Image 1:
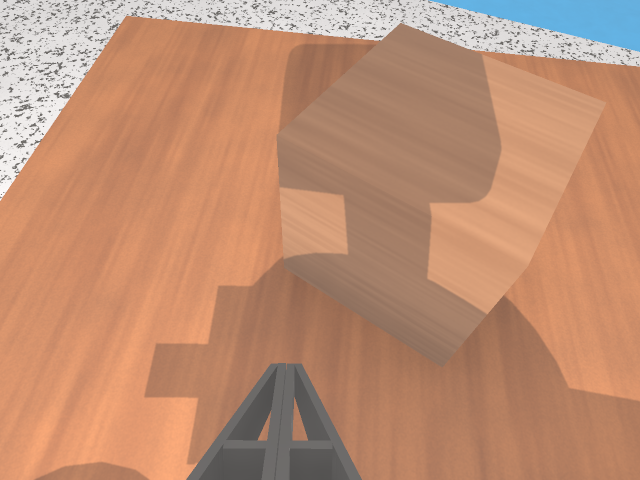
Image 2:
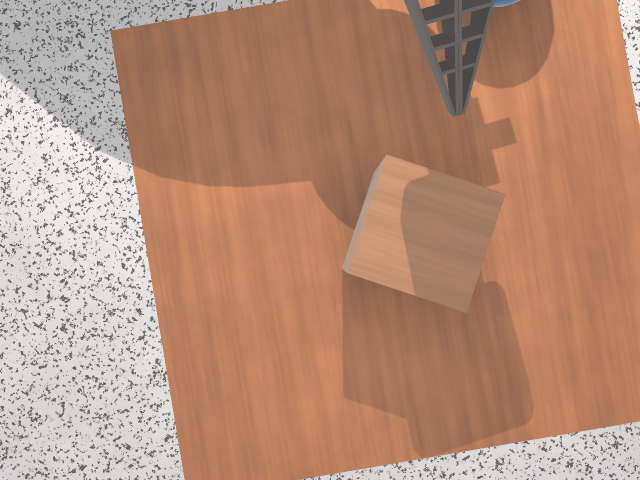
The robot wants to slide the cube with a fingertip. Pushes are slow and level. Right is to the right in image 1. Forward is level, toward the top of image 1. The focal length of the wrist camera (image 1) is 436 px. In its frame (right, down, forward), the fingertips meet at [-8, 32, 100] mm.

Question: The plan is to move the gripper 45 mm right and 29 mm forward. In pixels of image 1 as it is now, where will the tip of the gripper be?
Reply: [456, 272]

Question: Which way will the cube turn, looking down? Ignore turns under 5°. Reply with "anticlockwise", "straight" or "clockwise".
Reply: anticlockwise
